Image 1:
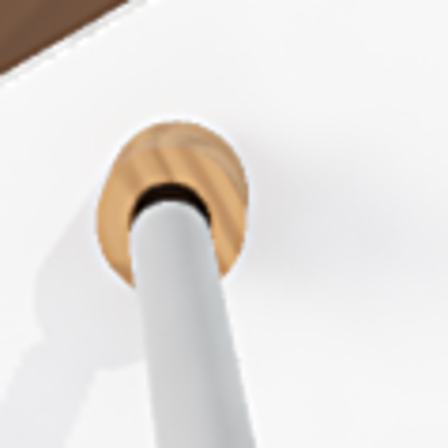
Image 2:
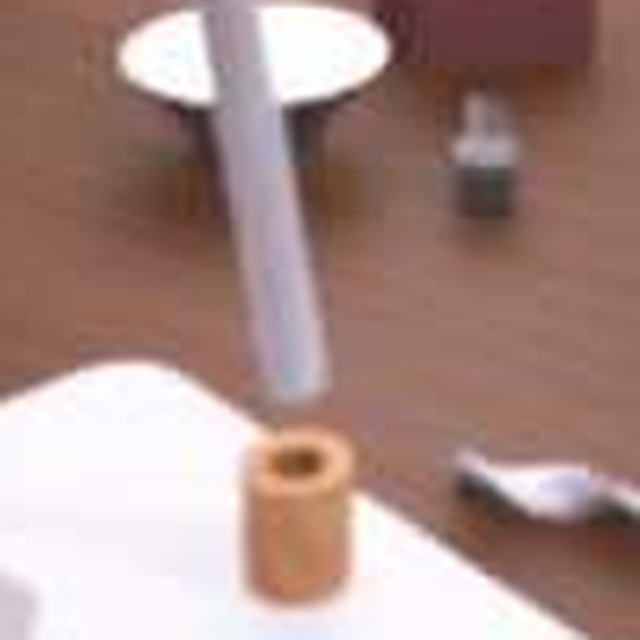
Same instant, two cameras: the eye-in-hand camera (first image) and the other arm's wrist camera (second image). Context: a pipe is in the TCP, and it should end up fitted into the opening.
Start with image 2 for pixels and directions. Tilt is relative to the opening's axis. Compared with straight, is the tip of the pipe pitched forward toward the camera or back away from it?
The tip is pitched back away from the camera.
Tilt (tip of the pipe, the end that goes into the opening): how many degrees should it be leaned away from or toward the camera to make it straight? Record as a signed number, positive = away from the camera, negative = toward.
-7°
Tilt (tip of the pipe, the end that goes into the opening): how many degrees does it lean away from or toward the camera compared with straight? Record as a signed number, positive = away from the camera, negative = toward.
7°
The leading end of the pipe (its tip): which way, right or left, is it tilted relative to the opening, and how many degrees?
Right, 7°
